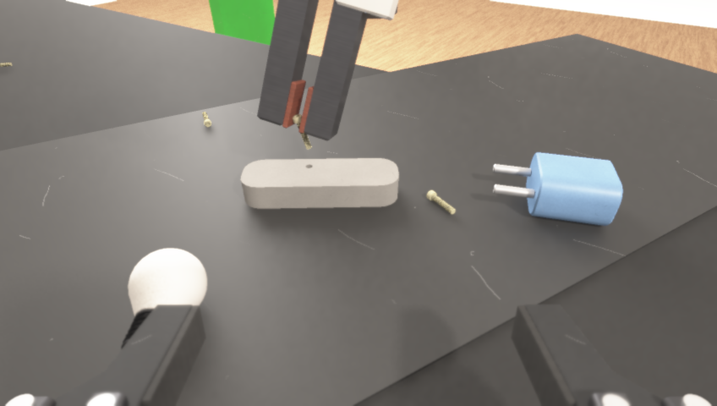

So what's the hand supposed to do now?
Tilt the gripped bolt's back end 15 deg right and 5 deg toward the camera, pivoting on its lower end. Move the gripped bolt 0.08 cm left. Then push it straight in.
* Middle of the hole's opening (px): [309, 166]
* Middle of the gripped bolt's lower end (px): [309, 147]
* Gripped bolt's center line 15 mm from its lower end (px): [298, 120]
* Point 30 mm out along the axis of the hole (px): [304, 111]
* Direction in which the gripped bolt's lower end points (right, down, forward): [0.27, 0.79, 0.54]
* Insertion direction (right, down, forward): [0.00, 0.80, 0.60]
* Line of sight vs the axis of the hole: 58 deg
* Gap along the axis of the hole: 1.08 cm
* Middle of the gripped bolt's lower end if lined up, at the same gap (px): [307, 147]
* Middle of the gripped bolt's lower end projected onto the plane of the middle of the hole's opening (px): [310, 166]
